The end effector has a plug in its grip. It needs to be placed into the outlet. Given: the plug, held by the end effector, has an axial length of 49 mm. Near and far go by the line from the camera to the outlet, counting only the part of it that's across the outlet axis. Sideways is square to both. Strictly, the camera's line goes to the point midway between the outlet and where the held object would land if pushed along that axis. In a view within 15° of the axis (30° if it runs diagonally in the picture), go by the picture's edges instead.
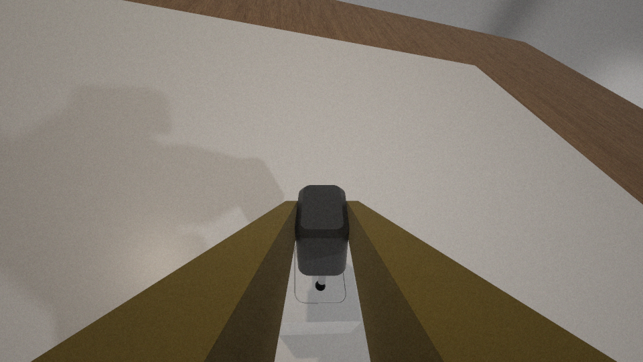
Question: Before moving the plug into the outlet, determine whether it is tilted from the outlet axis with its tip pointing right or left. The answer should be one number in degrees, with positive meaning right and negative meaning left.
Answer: +14.8
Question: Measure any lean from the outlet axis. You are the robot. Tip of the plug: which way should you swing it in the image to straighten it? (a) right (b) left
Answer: b
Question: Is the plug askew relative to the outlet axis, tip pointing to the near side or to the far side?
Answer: Near side
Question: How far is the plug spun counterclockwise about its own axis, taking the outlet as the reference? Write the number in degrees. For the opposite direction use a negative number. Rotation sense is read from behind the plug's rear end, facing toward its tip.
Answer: -5.3
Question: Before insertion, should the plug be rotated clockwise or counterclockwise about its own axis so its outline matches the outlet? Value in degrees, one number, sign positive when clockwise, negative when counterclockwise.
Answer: -5.3
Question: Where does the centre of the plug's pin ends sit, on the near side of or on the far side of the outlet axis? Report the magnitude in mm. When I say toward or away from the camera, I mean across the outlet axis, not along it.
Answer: Near side, 3 mm
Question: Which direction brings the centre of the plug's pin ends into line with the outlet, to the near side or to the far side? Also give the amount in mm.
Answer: Far side, 3 mm
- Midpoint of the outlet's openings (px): (319, 270)
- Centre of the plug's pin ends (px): (321, 267)
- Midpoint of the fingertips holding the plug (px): (321, 212)
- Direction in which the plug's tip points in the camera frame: [0.00, 0.82, 0.58]
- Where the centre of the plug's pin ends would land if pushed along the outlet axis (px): (318, 274)
